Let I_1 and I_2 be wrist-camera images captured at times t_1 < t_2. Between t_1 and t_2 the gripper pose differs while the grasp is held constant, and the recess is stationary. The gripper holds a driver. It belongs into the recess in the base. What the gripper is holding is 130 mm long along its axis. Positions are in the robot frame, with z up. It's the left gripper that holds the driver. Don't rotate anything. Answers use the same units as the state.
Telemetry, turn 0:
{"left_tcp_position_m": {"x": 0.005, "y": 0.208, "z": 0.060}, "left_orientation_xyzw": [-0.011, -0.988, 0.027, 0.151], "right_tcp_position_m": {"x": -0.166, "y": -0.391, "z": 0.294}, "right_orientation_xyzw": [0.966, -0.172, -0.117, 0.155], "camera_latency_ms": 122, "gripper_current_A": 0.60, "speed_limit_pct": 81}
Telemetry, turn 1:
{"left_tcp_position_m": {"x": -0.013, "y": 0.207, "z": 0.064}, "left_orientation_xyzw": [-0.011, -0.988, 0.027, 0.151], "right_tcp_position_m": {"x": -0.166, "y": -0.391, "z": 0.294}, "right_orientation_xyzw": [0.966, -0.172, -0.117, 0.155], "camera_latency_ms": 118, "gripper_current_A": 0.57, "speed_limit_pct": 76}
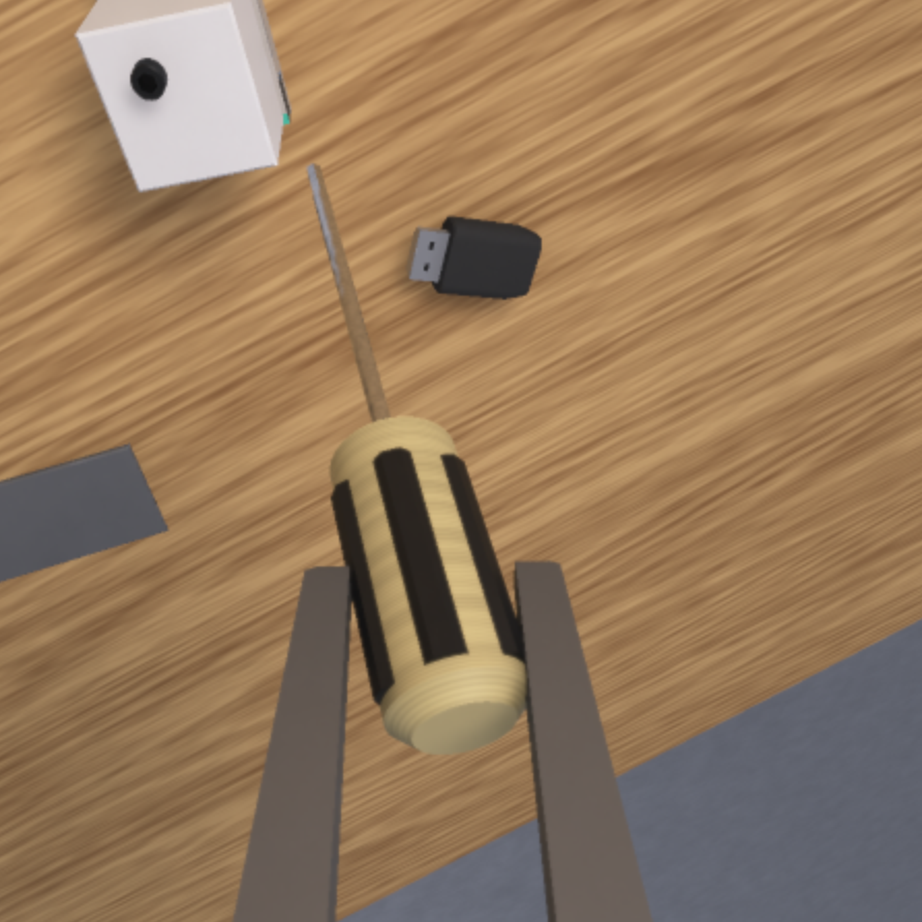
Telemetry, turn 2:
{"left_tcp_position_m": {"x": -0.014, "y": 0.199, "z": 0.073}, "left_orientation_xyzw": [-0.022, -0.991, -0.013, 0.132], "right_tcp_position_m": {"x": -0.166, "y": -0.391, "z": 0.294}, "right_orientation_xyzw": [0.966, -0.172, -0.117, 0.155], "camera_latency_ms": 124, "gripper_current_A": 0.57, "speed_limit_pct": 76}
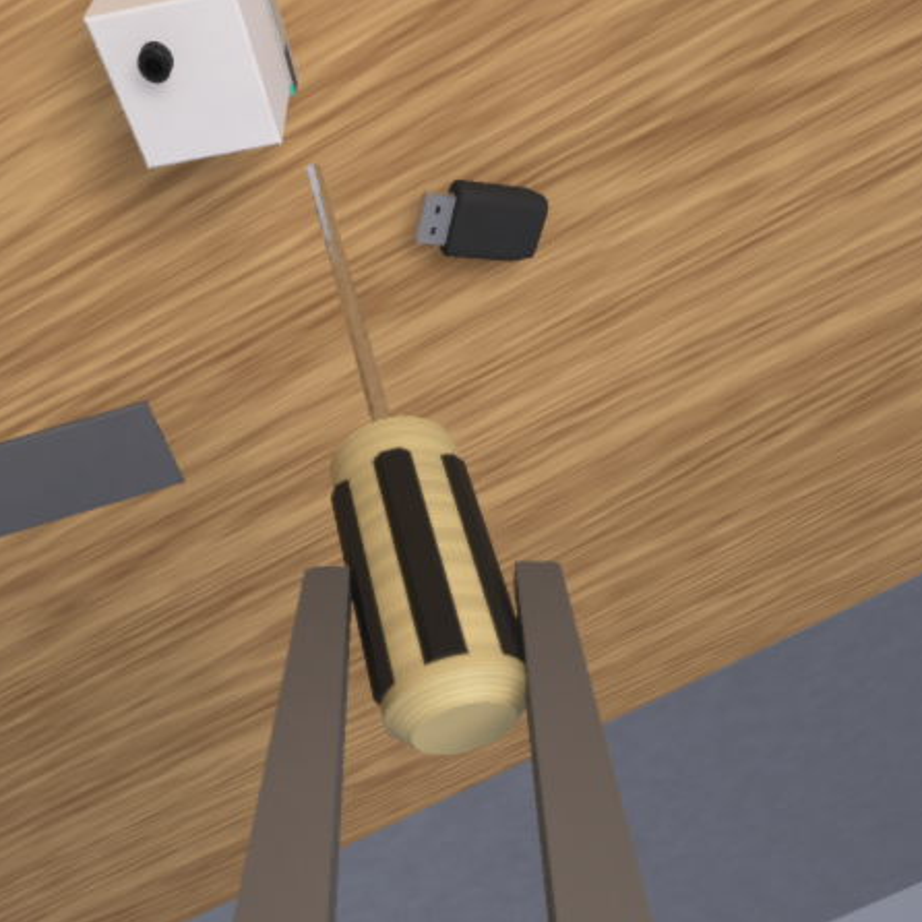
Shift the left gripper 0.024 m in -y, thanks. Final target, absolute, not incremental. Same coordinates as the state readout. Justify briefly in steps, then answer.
Now at {"x": -0.014, "y": 0.199, "z": 0.073}
Move by {"x": 0.000, "y": -0.024, "z": 0.000}
x: -0.014 + 0.000 = -0.014
y: 0.199 - 0.024 = 0.175
z: 0.073 + 0.000 = 0.073
Answer: {"x": -0.014, "y": 0.175, "z": 0.073}
